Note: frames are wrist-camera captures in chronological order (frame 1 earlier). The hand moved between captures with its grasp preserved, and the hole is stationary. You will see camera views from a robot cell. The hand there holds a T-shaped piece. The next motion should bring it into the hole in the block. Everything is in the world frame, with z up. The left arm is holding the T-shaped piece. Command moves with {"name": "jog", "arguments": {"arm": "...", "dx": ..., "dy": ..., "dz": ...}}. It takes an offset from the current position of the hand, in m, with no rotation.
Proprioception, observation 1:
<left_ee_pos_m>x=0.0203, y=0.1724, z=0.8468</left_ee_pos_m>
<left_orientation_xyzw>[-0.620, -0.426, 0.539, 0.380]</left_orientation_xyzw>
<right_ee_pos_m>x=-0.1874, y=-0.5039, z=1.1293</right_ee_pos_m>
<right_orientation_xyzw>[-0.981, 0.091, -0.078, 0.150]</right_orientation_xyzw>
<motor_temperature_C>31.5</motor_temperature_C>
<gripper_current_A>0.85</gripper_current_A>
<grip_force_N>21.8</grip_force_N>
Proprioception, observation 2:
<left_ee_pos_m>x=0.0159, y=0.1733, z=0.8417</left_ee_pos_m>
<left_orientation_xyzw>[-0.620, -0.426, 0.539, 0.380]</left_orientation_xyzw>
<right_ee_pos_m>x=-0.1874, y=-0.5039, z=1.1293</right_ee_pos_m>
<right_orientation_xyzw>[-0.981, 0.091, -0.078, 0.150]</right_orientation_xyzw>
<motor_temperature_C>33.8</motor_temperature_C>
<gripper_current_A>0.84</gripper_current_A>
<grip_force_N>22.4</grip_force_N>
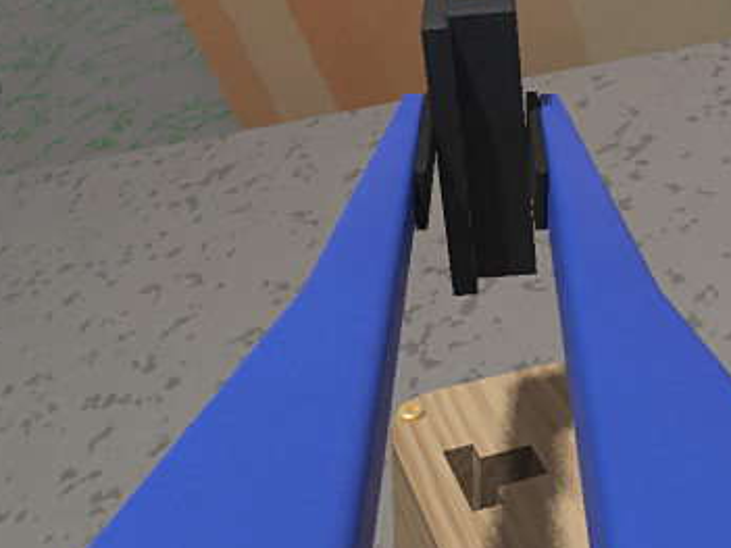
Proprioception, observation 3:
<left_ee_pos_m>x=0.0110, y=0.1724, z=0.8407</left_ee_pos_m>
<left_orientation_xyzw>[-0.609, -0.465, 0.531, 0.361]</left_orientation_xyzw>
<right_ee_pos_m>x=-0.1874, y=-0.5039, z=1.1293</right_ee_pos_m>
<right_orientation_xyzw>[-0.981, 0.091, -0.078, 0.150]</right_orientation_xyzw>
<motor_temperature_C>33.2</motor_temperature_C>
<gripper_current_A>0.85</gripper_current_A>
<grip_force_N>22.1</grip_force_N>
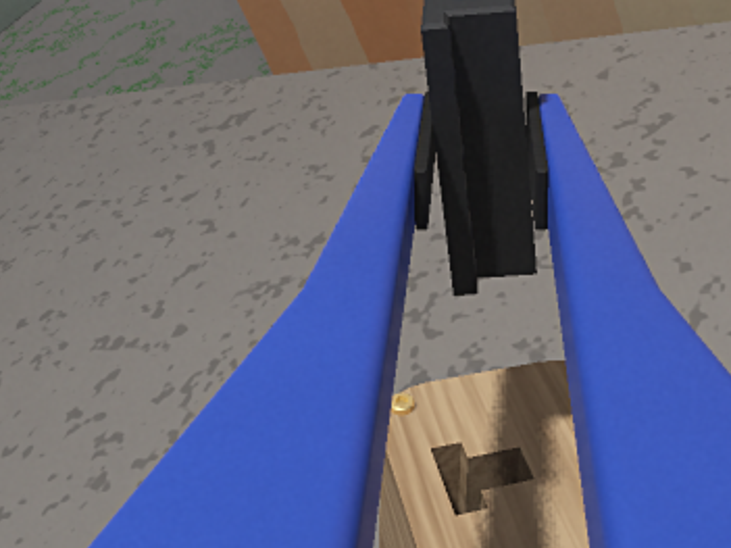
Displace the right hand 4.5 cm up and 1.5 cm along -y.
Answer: {"name": "jog", "arguments": {"arm": "right", "dx": 0.0000, "dy": -0.0150, "dz": 0.0450}}
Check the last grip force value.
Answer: 22.1 N
